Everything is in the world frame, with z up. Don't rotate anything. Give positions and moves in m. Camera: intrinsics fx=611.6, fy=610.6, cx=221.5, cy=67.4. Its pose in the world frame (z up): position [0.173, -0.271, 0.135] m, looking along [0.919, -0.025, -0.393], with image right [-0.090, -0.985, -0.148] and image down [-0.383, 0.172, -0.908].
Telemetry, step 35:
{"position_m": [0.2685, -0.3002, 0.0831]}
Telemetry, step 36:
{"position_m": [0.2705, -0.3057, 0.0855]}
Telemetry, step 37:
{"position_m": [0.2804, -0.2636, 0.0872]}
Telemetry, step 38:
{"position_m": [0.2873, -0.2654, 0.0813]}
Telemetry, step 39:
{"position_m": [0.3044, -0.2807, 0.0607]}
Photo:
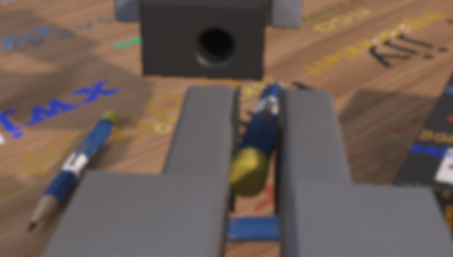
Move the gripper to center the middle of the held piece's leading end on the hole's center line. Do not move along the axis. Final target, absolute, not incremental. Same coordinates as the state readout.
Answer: [0.3083, -0.2600, 0.0726]
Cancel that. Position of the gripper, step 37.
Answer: [0.2804, -0.2636, 0.0872]
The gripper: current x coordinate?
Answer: 0.3044
